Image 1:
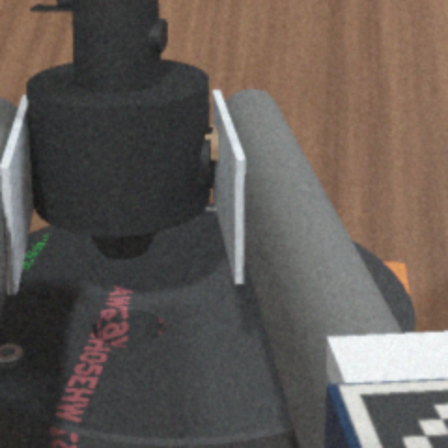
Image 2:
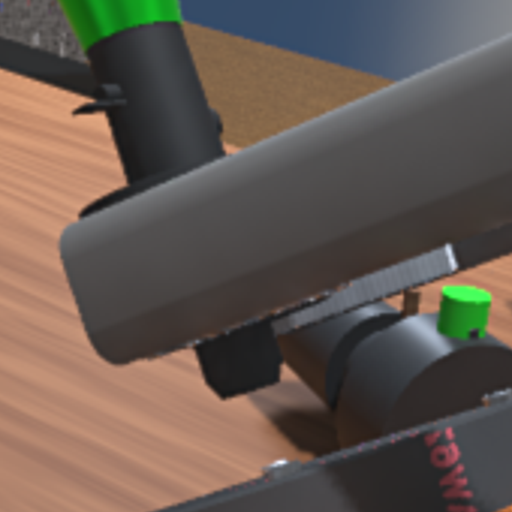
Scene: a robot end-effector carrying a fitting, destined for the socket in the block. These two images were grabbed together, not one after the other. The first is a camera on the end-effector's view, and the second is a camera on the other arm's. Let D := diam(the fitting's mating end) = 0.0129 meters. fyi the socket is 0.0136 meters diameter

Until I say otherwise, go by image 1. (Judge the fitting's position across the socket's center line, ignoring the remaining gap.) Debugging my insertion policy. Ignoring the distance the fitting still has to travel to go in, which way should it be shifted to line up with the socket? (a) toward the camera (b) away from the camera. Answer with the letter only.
a

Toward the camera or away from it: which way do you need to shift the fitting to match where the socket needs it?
Toward
